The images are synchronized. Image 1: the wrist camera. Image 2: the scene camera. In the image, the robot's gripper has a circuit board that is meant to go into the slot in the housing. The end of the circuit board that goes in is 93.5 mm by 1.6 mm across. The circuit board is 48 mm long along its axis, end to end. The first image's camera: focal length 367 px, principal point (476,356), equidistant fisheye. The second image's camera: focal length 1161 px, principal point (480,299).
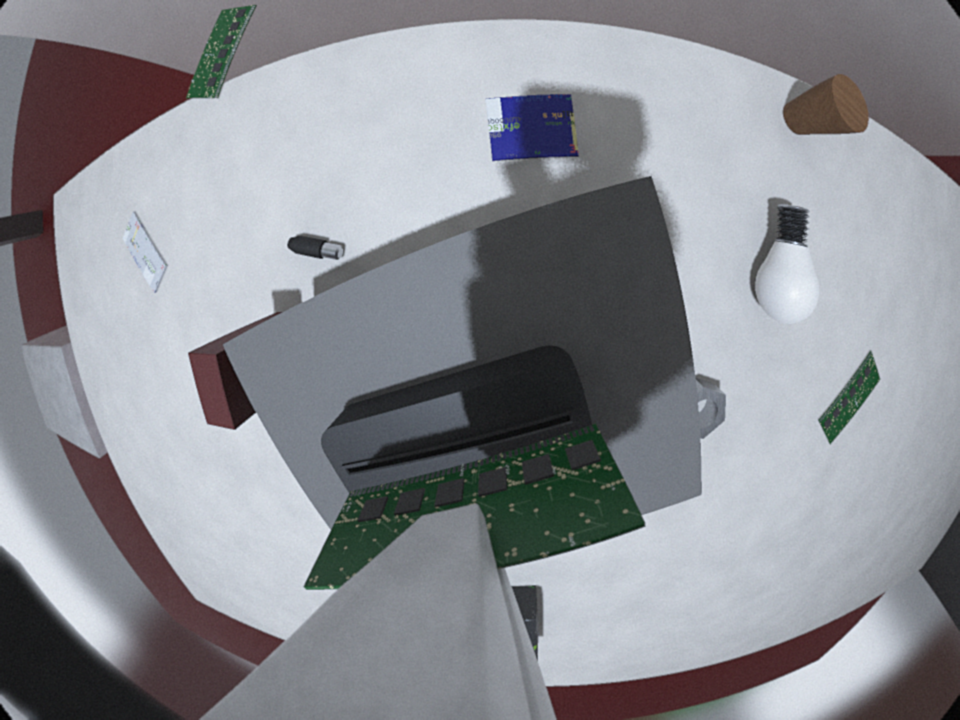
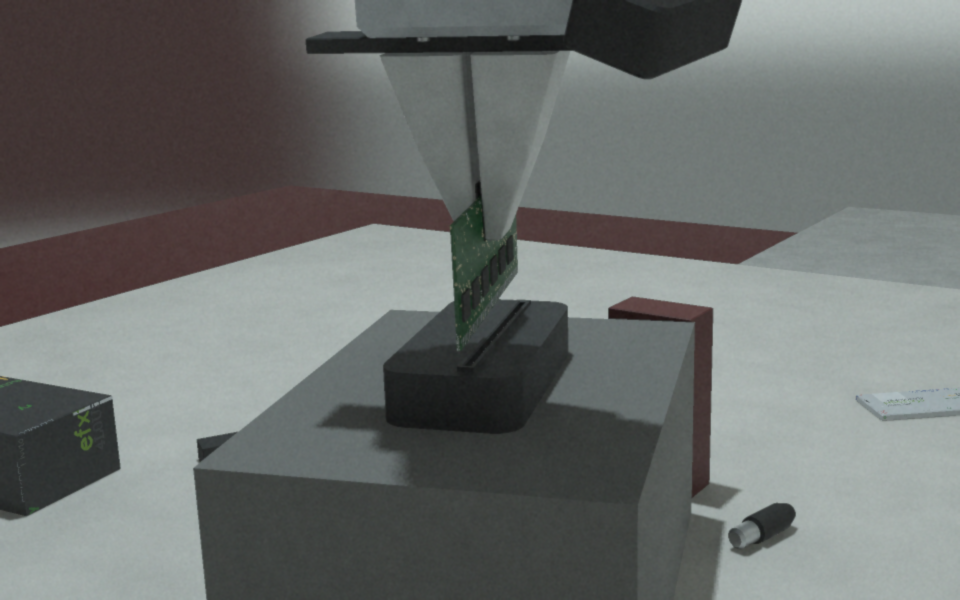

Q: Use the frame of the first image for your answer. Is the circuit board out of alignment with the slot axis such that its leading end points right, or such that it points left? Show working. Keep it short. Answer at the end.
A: Leading end at (464,465)
20 mm back along its center line: (460,503)
If it were straight, that would be at (455,504)
The difference has a component of 4.2 px right
At about 3.34 px/mm, that's 4.2 / 3.34 = 1.3 mm
Its rear end leans asin(1.3 / 20) = 4° that way, so its leading end points left
So: Left

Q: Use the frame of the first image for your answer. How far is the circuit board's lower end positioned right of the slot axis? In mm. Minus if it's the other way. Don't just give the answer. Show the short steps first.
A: Leading end at (464,465), slot at (447,450)
Gap along the axis ≈ 11.6 mm
Pushed straight in, it lands at (468,447)
Its miss has a component of 19.4 px right
Scale that way ≈ 2.67 px/mm
Offset = 19.4 / 2.67 = 7.3 mm
So: 7.3

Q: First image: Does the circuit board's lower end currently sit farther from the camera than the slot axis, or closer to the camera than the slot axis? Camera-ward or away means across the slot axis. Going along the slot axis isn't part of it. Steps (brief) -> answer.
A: The first image: leading end at (464,465), slot at (447,450)
The second image: leading end at (490,308), slot at (497,330)
Let g be the gap along the axis, d the offset away from the first image's camera, and s the offset to the right in the first image
s ≈ 7.3 mm
In the first image it looks 3.1 mm out along the axis: 0.59 g + 0.81 d - 0.04 s = 3.1
In the second image it looks 8.9 mm out along the axis: 0.96 g + 0.21 d - 0.19 s = 8.9
Solving: g = 11.7 mm, d = -4.3 mm
So: Closer

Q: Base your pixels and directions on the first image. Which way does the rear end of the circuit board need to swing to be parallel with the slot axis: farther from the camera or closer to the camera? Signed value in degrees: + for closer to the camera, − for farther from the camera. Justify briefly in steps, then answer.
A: If it were straight, the circuit board would be seen about 38° from end-on
It's seen about 35° from end-on
Its rear end leans 38 - 35 = 3° closer to the camera, so its leading end points farther from the camera
So: -3
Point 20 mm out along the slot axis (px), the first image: (437,484)
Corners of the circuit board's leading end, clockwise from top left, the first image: (355,489), (588,425), (589,429), (357,492)
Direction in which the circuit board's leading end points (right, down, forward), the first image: [0.04, -0.31, 0.95]
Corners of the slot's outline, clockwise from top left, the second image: (519,301), (524,301), (471,364), (464,364)
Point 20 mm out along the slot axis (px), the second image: (496,283)
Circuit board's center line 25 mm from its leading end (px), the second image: (487,249)
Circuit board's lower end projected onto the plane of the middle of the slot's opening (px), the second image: (491,335)

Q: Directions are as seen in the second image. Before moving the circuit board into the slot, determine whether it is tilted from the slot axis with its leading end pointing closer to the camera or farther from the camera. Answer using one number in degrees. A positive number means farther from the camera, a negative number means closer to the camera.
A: 4

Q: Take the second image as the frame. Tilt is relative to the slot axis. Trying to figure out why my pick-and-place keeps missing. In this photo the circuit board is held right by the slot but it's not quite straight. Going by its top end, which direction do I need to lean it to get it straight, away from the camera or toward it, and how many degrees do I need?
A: Away from the camera, 4°
